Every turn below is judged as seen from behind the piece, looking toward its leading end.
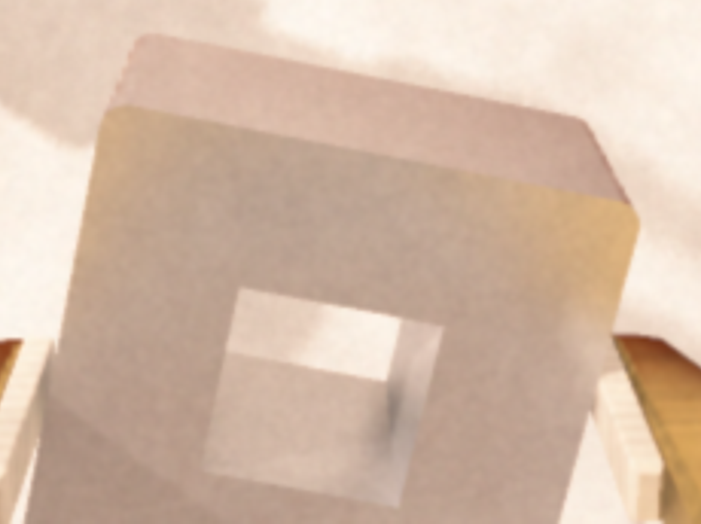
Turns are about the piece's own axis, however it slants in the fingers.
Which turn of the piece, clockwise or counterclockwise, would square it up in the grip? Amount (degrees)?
12 degrees counterclockwise

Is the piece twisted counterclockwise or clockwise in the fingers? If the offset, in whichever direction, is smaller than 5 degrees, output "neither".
Clockwise

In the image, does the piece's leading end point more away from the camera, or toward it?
Away
